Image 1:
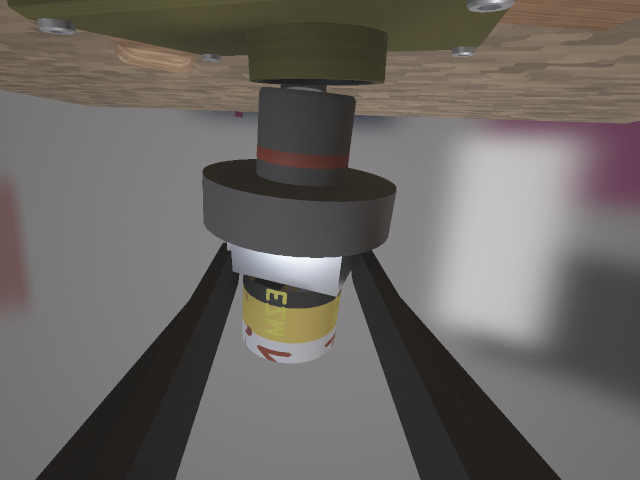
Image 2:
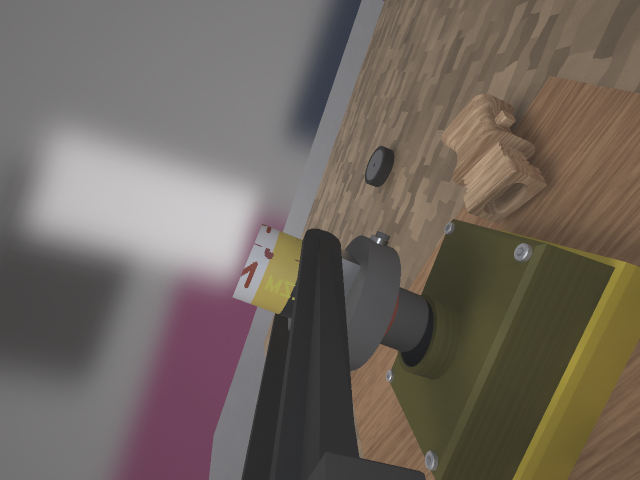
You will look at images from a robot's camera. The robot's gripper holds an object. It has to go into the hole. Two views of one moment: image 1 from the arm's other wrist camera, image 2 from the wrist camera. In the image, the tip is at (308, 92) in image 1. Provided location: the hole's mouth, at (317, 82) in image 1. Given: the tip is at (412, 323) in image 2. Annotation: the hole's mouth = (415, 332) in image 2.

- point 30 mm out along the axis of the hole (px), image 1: (315, 190)
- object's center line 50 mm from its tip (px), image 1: (295, 254)
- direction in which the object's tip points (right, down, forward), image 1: [0.10, -0.93, -0.36]
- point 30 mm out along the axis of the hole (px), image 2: (355, 314)
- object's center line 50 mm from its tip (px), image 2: (313, 285)
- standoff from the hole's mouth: 2.4 mm
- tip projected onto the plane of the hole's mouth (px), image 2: (416, 325)
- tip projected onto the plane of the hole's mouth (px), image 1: (308, 82)
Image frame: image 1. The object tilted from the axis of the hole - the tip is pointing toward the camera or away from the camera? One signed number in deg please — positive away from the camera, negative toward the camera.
0
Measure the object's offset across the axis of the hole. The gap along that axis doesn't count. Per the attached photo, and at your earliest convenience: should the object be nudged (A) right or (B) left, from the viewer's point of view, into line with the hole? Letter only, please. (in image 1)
A
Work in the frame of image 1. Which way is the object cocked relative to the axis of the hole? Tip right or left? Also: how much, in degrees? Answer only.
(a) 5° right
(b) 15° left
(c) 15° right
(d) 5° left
a
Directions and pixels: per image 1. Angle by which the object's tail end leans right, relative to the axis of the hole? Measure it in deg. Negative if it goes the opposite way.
-5
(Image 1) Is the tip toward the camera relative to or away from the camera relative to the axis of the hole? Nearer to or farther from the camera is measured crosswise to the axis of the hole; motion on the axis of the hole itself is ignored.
away
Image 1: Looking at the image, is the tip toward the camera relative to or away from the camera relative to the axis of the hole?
away
